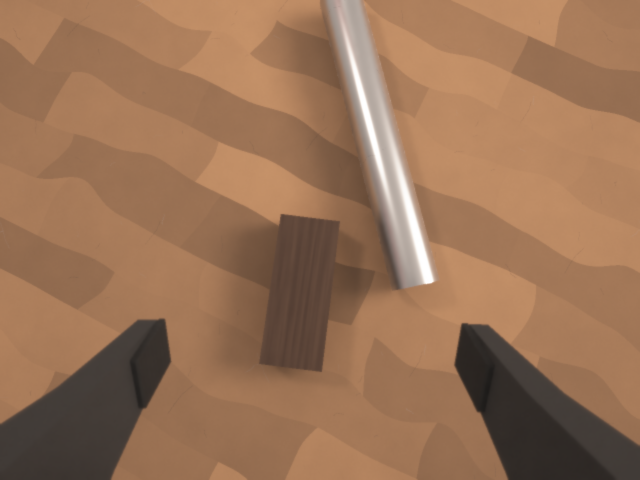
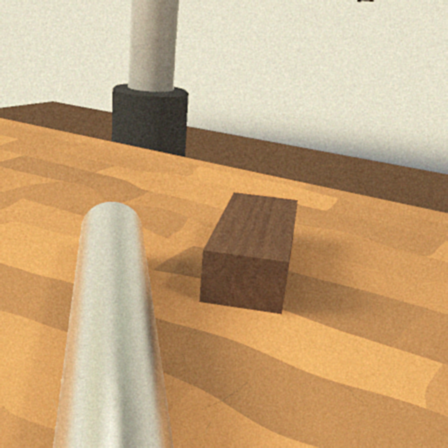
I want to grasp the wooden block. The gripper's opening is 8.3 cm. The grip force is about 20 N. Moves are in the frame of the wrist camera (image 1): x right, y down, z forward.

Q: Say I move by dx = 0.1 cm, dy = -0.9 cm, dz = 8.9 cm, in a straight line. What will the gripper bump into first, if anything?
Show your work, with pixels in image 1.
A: Path of the gripper's tip: [313, 342] to [318, 279]
Height above the table: 12.3 cm to 3.7 cm
Nothing is in the way.
Answer: Nothing

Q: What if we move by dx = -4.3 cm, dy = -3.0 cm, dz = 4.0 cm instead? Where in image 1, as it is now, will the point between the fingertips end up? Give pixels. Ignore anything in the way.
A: [205, 237]

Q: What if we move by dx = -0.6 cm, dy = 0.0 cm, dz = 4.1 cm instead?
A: [299, 314]

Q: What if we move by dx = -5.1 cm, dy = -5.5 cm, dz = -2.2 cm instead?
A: [91, 130]

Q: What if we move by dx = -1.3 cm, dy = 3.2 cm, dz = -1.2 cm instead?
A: [263, 477]

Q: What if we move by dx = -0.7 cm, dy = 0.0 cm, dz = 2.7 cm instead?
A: [296, 322]

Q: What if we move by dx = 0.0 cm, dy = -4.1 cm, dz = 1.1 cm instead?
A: [314, 202]

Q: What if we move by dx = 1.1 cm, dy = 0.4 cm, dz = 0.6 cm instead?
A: [349, 349]
